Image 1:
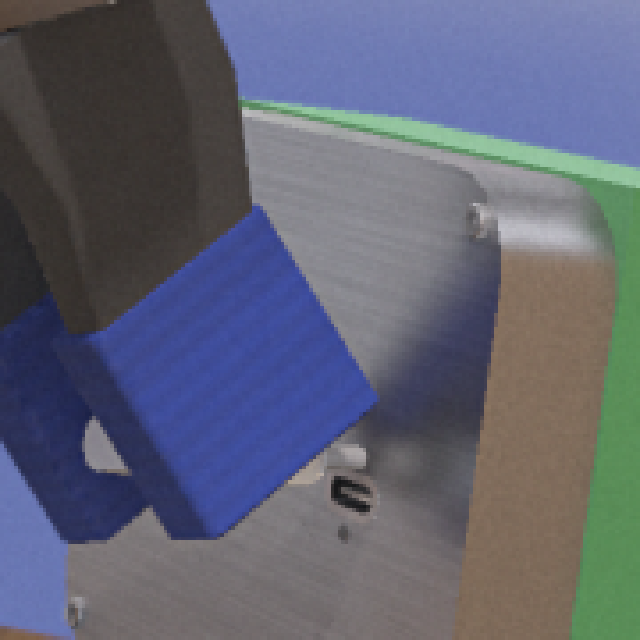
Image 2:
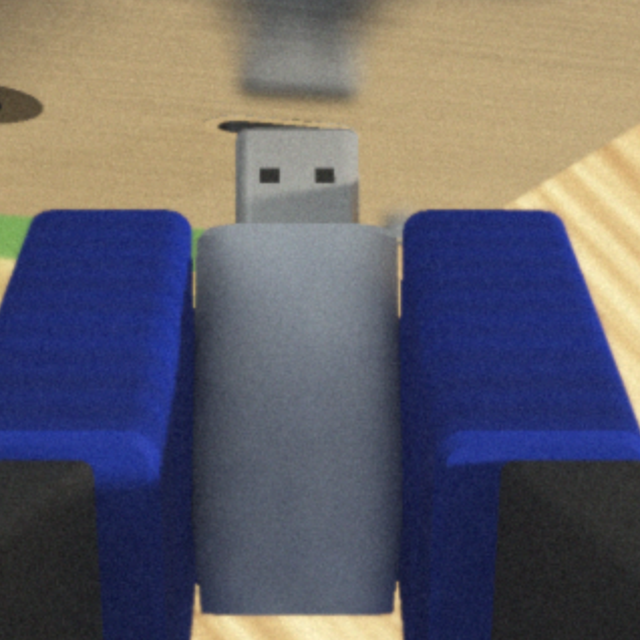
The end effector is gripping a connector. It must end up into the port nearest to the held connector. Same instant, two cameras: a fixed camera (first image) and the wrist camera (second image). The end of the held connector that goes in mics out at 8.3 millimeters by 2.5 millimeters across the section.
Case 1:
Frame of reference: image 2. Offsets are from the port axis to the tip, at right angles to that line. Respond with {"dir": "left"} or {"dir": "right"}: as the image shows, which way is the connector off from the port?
{"dir": "right"}
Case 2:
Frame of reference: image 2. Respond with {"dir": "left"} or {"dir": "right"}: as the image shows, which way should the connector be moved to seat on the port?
{"dir": "left"}
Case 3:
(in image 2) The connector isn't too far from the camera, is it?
No, it isn't.
